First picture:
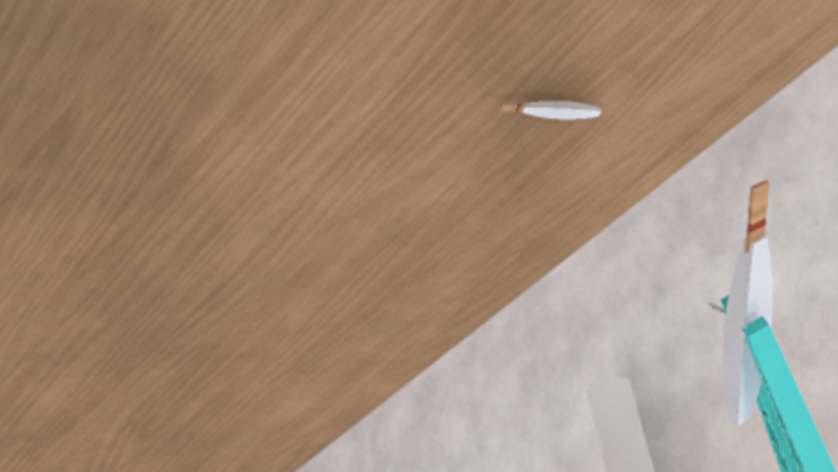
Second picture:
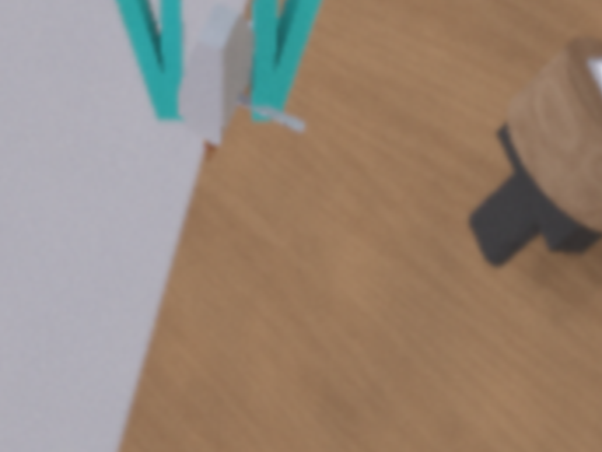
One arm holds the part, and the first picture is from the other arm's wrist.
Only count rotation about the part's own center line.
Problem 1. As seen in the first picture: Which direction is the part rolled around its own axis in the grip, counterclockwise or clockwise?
Counterclockwise
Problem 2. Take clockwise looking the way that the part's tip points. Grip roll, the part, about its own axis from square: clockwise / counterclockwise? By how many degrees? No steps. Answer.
26.0° clockwise
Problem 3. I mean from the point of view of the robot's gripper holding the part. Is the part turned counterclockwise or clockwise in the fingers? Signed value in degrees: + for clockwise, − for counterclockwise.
26.0
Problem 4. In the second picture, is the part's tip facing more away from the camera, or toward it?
Away
